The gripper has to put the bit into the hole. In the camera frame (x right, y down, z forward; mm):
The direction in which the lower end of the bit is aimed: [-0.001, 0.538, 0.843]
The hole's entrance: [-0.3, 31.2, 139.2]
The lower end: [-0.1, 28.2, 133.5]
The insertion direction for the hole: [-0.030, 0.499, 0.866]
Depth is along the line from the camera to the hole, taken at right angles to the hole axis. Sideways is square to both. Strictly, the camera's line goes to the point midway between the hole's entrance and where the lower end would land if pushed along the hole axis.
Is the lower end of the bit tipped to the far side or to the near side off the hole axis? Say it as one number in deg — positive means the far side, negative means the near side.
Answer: -2
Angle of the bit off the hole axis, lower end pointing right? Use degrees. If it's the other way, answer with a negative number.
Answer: 2
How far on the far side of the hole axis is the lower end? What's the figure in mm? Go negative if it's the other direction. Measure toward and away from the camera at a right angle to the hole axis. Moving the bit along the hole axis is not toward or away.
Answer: 0
